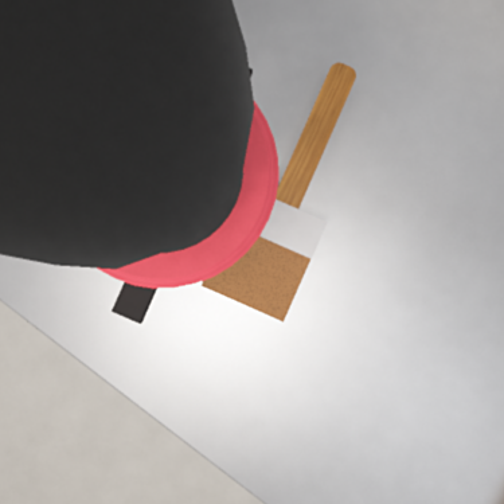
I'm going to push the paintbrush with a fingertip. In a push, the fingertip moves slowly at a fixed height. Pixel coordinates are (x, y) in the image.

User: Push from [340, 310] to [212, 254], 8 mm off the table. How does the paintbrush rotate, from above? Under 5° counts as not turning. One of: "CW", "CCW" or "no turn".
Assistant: CW
